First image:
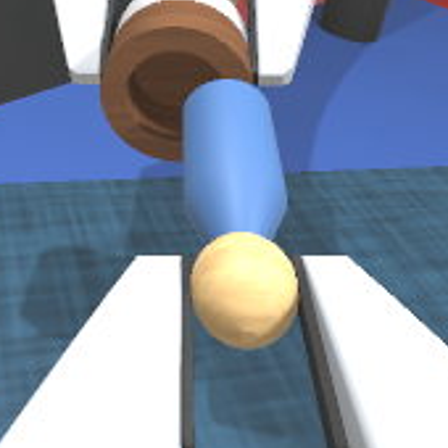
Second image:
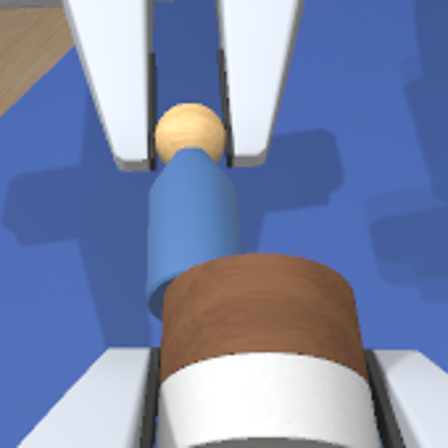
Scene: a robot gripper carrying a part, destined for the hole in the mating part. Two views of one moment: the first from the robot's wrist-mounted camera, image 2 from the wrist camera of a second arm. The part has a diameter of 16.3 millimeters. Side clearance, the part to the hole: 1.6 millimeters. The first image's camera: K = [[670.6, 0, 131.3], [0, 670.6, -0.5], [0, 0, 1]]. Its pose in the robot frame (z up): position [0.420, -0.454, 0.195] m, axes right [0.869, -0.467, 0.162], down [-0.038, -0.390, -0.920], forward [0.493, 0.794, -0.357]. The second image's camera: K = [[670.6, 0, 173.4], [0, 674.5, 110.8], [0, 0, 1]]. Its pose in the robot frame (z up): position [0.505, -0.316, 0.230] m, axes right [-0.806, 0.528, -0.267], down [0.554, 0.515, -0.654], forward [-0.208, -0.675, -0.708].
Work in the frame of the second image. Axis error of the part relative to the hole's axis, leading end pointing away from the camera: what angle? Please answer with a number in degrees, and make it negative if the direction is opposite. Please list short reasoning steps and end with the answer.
Leading end at (197, 303)
30 mm back along its center line: (191, 169)
If it were straight, that would be at (198, 157)
The difference has a component of 11.1 px away from the camera
At about 3.33 px/mm, that's 11.1 / 3.33 = 3.3 mm
Its back end leans asin(3.3 / 30) = 6° that way, so its leading end points towards the camera
Answer: -6

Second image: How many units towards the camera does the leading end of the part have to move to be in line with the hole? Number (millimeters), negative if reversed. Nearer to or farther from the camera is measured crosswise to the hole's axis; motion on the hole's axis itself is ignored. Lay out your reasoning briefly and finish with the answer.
The second image: leading end at (197, 303), hole at (257, 304)
The first image: leading end at (225, 113), hole at (175, 97)
Let g be the gap along the axis, d the offset away from the second image's camera, and s the offset to the right in the second image
s ≈ -9.4 mm
In the second image it looks 0.5 mm out along the axis: 0.89 g - 0.46 d - 0.02 s = 0.5
In the first image it looks 2.0 mm out along the axis: 0.5 g + 0.86 d + 0.09 s = 2.0
Solving: g = 1.6 mm, d = 2.4 mm
Answer: 2.4

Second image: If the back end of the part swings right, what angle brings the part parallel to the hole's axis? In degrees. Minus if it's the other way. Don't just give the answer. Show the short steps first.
Leading end at (197, 303)
30 mm back along its center line: (191, 169)
If it were straight, that would be at (198, 157)
The difference has a component of 7.4 px left
At about 5.2 px/mm, that's 7.4 / 5.2 = 1.4 mm
Its back end leans asin(1.4 / 30) = 3° that way, so its leading end points right
Answer: 3
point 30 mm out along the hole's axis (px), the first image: (165, 197)
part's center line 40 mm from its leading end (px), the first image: (244, 295)
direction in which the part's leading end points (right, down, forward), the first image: [0.06, -0.47, 0.88]
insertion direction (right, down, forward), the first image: [0.11, -0.36, 0.92]
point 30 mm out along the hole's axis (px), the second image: (248, 154)
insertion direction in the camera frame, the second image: [-0.03, 0.72, -0.69]
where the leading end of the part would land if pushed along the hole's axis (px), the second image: (197, 312)
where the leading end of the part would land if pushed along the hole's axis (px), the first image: (225, 109)

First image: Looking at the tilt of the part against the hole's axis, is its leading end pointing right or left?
left

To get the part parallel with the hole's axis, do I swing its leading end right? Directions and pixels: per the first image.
yes
